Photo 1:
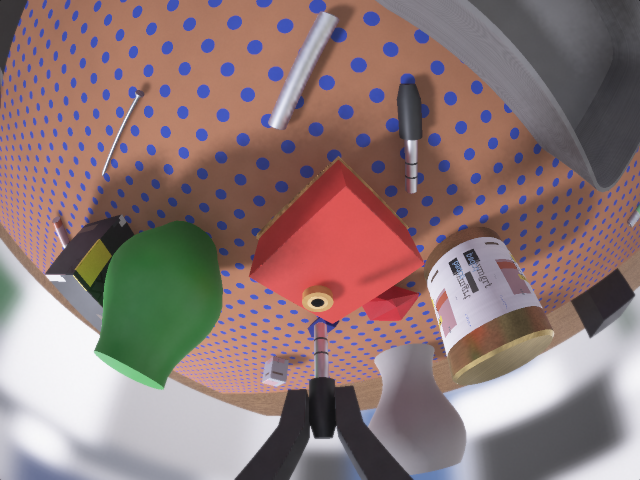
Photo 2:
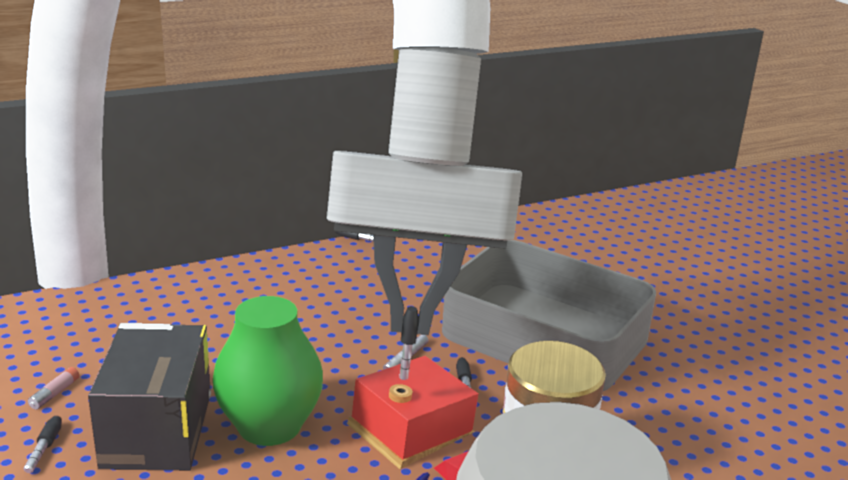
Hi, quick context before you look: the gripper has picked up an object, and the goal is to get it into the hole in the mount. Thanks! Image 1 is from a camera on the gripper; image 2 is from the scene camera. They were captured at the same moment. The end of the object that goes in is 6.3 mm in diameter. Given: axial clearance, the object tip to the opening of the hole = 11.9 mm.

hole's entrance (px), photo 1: [317, 302]
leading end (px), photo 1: [320, 324]
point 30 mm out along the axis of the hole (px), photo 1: [319, 354]
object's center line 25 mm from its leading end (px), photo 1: [321, 371]
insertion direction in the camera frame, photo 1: [-0.03, -0.60, 0.80]
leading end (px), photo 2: [403, 378]
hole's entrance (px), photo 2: [400, 390]
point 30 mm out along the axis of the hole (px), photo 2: [405, 353]
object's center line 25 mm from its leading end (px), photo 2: [407, 347]
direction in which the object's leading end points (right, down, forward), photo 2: [-0.11, 0.90, 0.41]
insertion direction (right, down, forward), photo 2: [-0.12, 0.91, 0.41]
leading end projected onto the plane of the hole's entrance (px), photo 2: [401, 392]
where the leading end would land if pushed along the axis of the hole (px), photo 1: [319, 306]
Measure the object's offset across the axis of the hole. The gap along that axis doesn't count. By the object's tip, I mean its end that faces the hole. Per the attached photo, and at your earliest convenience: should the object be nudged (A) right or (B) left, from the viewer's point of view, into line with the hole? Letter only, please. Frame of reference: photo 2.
B
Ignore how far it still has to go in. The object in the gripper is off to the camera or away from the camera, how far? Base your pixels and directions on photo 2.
To the camera, 3 mm.
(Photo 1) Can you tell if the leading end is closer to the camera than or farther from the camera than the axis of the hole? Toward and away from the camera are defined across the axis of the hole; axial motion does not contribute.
farther
